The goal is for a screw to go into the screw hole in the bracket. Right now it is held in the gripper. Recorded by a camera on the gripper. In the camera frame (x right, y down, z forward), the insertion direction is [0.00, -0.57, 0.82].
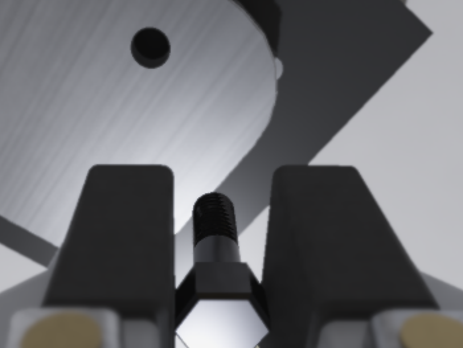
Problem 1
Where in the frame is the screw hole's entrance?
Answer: (150, 48)

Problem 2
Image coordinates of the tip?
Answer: (213, 209)

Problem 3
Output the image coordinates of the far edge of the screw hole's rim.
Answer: (150, 68)

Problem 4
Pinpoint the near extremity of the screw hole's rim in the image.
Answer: (150, 27)

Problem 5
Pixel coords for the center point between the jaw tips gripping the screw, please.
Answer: (219, 257)

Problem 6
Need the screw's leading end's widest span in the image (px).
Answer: 41 px

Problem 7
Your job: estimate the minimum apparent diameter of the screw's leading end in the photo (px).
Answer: 35 px

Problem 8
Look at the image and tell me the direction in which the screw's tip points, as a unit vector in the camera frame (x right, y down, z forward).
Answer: [0.00, -0.57, 0.82]

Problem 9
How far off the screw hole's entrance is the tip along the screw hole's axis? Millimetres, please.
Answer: Can't tell exactly when looking along the axis: probably 24 to 35 mm. A side view would settle it.

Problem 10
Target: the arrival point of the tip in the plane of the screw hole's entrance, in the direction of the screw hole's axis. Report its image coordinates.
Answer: (207, 133)

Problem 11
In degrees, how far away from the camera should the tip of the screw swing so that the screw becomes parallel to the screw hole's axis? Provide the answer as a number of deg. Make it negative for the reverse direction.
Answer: 0

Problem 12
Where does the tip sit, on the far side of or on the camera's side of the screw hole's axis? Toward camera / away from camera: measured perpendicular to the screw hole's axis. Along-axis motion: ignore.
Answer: far side

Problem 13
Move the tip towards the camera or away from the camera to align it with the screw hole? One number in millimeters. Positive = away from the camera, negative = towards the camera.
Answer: -15

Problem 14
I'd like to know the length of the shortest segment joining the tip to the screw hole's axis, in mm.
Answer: 18 mm
